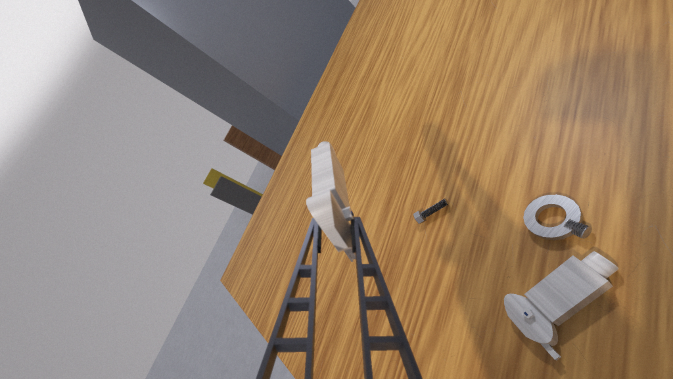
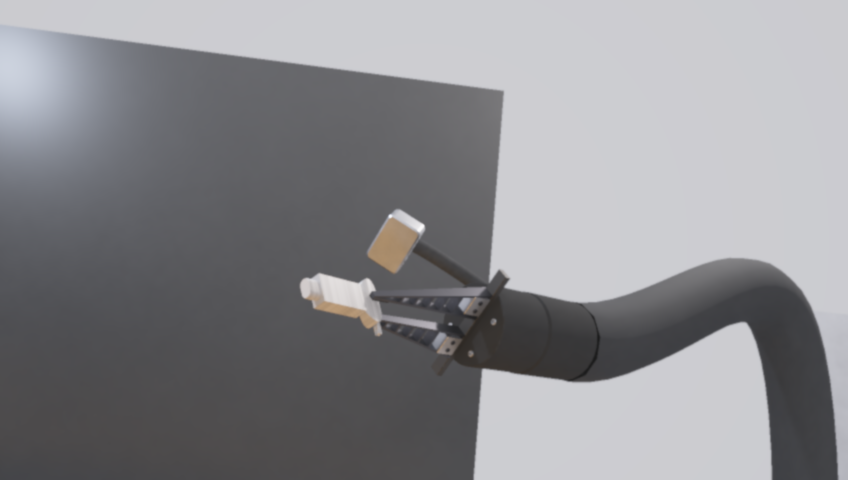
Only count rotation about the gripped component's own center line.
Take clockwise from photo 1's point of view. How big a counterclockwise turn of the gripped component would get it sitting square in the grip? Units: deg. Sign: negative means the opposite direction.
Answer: -22.1

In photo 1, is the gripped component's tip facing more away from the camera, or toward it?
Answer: away

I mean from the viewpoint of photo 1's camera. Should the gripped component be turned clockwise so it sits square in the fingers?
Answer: yes

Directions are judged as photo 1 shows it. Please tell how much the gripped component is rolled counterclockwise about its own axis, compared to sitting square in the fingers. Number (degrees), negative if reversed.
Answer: 22.1
